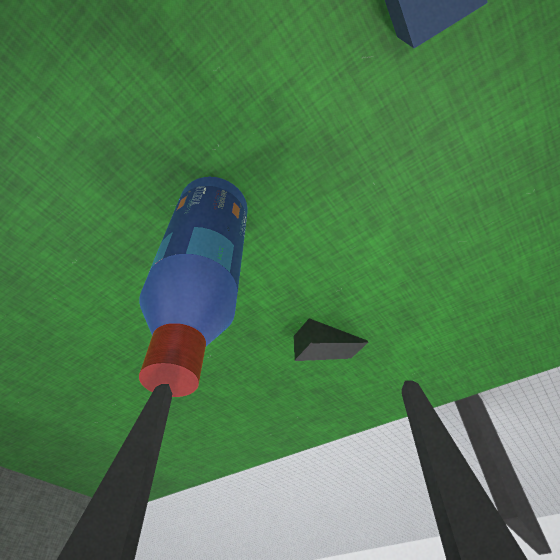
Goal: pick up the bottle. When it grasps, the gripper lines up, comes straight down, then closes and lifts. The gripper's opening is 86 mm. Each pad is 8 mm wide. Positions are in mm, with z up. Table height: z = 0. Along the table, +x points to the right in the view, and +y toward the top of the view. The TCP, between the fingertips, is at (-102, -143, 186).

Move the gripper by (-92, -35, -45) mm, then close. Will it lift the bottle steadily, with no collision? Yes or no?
No

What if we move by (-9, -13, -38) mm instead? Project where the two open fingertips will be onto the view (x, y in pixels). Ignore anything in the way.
(174, 334) and (357, 331)

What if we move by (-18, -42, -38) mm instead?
(167, 370) and (331, 368)
